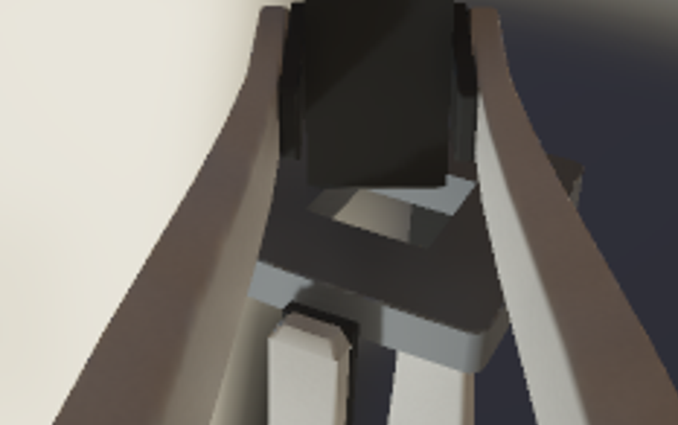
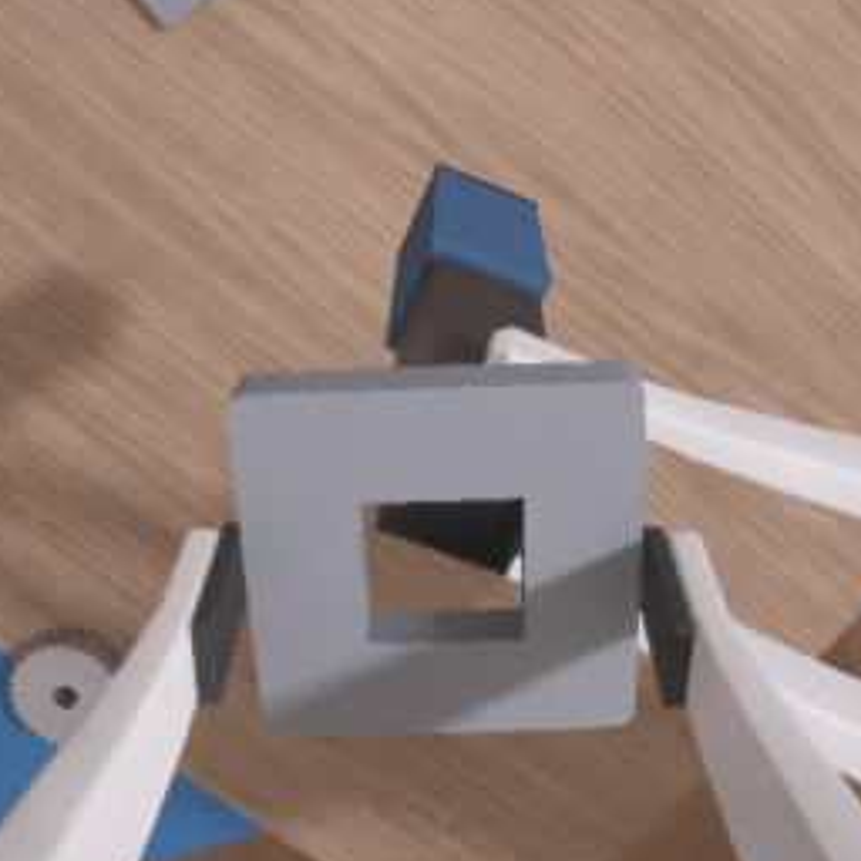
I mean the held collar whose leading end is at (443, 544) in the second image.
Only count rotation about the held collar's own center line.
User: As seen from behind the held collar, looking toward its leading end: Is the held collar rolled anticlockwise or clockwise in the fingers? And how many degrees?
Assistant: 2.4° anticlockwise

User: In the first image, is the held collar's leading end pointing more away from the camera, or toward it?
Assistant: toward

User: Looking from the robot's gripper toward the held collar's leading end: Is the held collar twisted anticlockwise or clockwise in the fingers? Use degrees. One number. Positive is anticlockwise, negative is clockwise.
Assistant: 2.4

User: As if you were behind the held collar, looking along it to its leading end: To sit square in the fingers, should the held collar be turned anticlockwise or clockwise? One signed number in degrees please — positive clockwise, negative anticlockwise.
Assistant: 2.4
